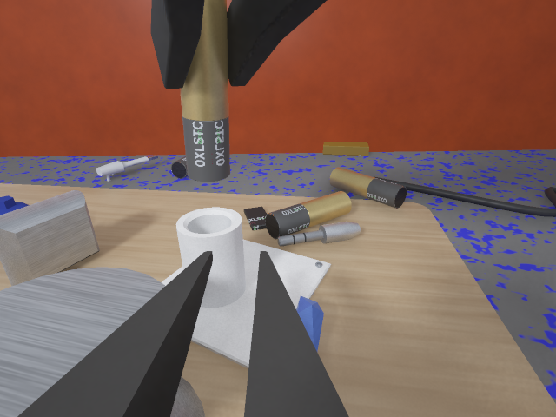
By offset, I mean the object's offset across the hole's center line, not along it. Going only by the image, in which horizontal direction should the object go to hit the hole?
Leftward
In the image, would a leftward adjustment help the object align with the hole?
Yes
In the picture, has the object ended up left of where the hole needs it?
No
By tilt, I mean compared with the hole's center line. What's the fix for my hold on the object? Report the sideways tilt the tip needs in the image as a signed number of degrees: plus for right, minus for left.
3°
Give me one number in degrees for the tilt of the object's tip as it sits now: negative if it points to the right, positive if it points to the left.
+3°
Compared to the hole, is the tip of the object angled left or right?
Left.
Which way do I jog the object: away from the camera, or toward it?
away
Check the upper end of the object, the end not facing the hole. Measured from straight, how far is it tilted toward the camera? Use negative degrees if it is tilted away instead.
3°
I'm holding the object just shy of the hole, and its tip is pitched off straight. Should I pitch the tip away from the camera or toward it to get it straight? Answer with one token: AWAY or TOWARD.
TOWARD
